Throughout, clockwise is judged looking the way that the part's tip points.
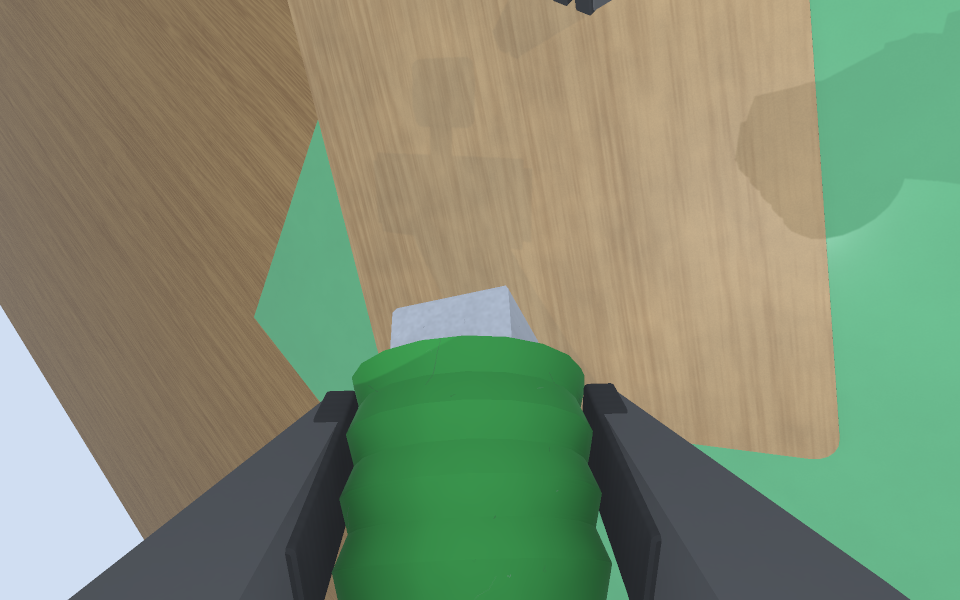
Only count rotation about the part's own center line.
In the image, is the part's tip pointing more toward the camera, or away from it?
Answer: away
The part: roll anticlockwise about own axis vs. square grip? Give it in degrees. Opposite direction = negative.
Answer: 19
